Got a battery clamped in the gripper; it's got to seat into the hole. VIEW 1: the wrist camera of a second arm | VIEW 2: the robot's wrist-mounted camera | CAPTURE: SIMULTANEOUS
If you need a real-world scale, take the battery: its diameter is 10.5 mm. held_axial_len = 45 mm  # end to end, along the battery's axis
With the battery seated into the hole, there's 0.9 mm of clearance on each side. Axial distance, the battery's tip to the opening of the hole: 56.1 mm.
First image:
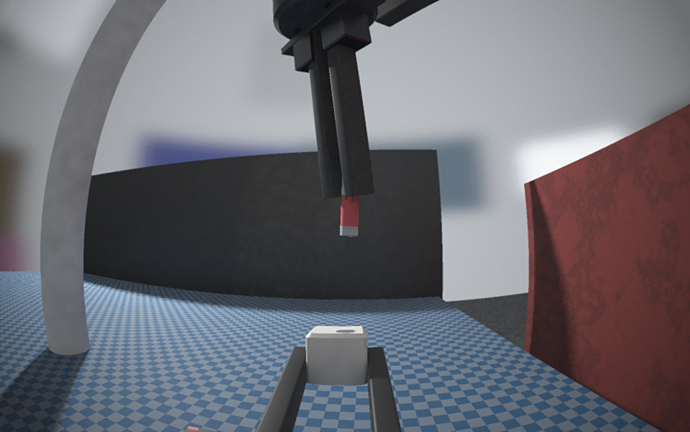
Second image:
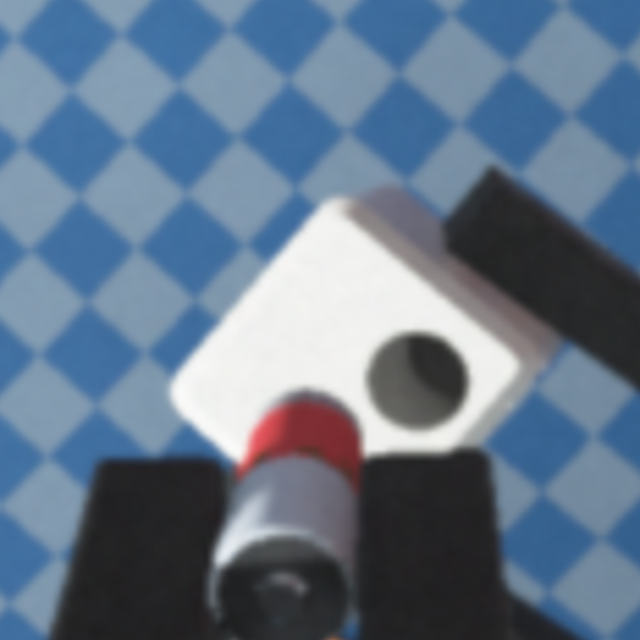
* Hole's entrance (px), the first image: [346, 331]
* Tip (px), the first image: [348, 236]
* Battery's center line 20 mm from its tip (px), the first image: [350, 202]
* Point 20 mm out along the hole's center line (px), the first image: [345, 297]
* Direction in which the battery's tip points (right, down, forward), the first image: [-0.04, 1.00, -0.06]
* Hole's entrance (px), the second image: [417, 381]
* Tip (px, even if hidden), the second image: [307, 440]
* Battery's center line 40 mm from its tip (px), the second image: [285, 578]
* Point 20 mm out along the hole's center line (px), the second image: [383, 407]
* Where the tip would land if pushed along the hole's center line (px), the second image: [417, 360]
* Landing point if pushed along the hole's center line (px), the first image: [349, 330]

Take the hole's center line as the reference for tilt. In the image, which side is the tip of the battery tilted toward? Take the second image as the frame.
Left

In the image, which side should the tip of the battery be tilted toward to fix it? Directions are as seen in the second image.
Right

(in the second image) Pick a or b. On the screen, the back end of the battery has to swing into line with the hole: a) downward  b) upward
b

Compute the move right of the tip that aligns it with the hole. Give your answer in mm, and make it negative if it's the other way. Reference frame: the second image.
-0.1

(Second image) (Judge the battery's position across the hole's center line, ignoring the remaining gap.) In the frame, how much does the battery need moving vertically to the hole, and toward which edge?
2.5 mm, toward the bottom edge

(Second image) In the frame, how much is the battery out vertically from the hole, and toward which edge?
2.5 mm, toward the top edge

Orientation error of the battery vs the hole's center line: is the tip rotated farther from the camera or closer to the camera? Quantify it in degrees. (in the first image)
Farther, 12°

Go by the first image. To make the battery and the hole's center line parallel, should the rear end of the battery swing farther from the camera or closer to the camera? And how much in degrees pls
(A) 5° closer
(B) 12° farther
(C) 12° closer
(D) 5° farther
B
